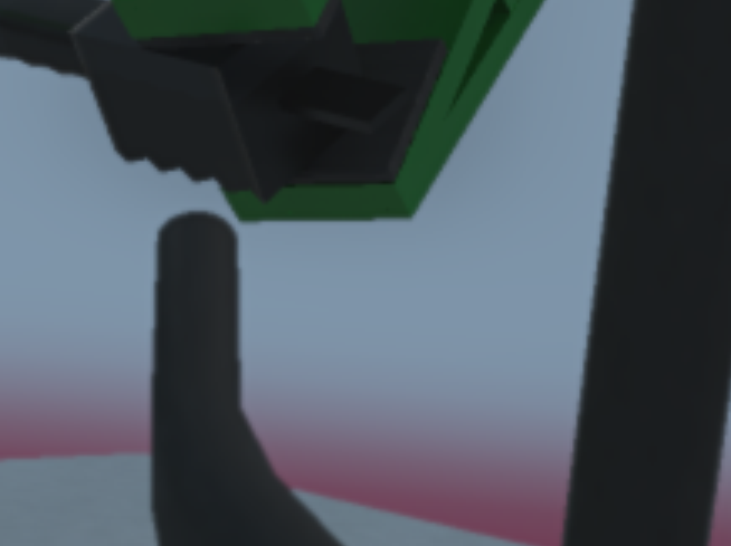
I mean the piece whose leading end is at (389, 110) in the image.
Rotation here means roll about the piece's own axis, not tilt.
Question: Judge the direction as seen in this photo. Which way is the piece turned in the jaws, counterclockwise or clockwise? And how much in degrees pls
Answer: Clockwise, 10°
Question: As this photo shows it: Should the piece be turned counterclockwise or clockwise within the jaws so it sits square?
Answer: Counterclockwise
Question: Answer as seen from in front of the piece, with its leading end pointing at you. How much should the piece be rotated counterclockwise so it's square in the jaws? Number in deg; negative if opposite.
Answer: 10
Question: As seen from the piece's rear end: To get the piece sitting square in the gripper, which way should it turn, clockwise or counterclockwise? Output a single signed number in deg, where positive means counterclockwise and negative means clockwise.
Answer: -10
